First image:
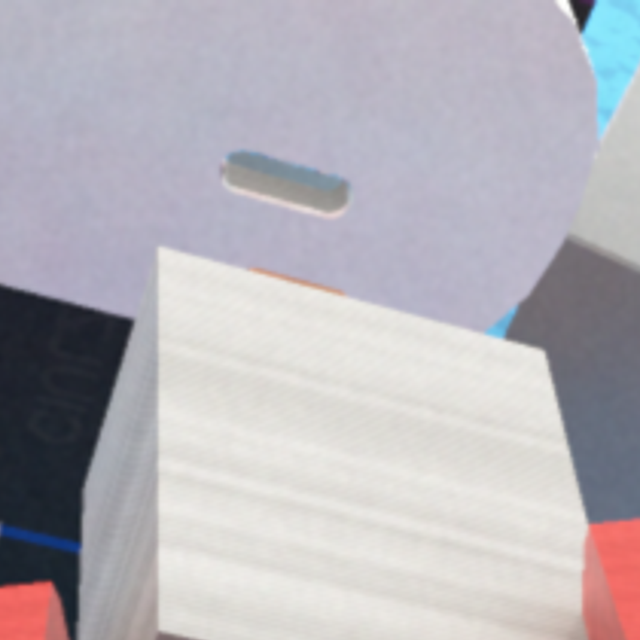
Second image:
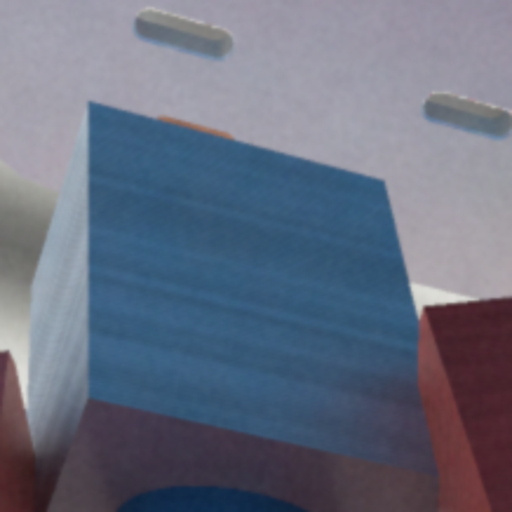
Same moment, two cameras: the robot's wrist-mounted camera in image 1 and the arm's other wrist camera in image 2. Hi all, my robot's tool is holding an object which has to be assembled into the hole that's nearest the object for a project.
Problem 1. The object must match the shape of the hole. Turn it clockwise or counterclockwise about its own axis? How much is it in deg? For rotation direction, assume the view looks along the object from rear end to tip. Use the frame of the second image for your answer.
0.0°

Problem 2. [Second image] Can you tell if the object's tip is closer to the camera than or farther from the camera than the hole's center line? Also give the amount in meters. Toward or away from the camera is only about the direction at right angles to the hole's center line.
Farther, 0.0006 m

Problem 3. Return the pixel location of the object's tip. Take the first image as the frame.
(295, 288)

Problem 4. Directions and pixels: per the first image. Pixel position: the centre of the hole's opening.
(286, 184)

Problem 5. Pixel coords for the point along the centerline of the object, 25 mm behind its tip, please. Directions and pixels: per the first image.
(324, 601)

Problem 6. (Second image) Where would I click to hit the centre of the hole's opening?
(184, 35)

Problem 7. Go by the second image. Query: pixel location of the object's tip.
(194, 131)

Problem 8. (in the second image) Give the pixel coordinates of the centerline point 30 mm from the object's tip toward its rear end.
(221, 434)

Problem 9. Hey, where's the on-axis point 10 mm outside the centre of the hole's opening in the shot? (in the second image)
(190, 107)

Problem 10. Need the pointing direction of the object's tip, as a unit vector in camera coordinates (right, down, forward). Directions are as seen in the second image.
[-0.01, -0.73, 0.68]

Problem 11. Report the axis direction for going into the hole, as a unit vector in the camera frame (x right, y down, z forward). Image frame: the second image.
[-0.01, -0.73, 0.68]

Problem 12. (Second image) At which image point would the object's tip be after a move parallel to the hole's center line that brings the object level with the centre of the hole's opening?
(186, 43)

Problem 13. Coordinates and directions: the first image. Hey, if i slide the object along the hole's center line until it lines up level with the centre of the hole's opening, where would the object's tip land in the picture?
(284, 174)
